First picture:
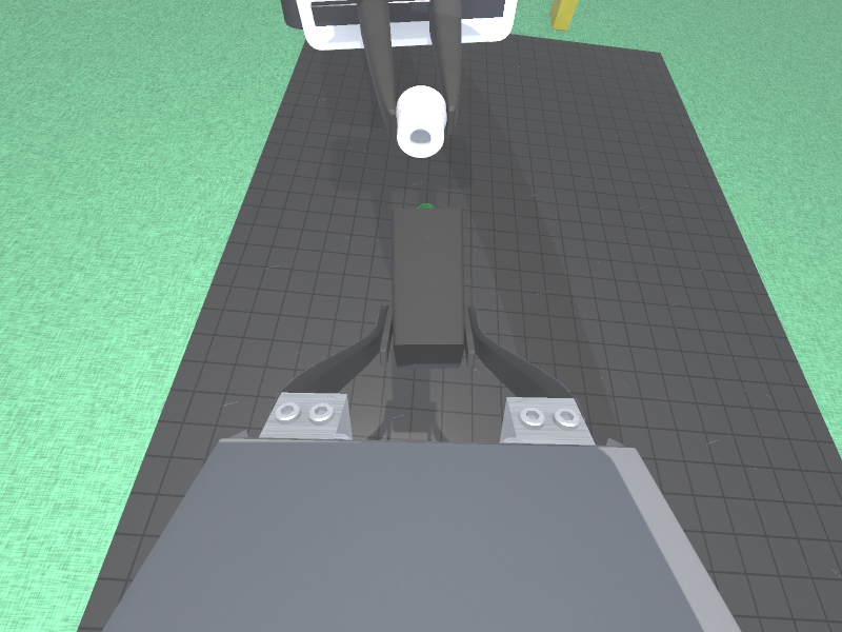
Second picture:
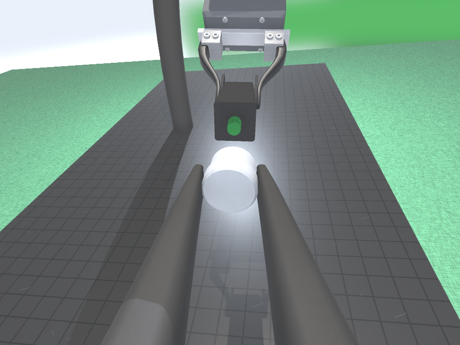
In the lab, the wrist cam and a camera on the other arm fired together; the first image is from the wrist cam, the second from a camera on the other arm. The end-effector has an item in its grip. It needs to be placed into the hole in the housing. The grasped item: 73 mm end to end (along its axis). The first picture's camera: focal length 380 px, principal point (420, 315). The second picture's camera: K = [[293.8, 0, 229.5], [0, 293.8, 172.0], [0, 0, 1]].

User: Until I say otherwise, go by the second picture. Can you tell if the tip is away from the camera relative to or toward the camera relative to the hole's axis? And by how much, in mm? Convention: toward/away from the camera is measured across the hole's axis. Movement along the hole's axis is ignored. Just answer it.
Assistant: Away, 0.7 mm
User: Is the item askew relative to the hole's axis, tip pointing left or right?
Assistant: Right
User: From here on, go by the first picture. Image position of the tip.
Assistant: (426, 210)
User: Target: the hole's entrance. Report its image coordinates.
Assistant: (420, 138)
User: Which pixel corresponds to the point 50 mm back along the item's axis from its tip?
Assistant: (427, 304)
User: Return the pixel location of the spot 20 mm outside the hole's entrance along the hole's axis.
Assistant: (419, 165)
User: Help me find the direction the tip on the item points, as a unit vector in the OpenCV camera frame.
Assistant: [-0.01, -0.89, 0.45]
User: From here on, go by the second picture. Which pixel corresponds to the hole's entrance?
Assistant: (233, 166)
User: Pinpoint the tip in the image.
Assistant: (233, 129)
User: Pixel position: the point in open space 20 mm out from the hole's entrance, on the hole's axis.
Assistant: (236, 149)
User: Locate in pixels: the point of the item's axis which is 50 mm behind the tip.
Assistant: (237, 104)
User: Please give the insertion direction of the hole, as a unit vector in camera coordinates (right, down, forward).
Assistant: [-0.10, 0.54, -0.84]
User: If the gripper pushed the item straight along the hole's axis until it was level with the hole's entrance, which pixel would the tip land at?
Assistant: (226, 166)
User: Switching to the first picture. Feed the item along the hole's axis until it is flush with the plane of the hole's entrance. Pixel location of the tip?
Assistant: (428, 138)
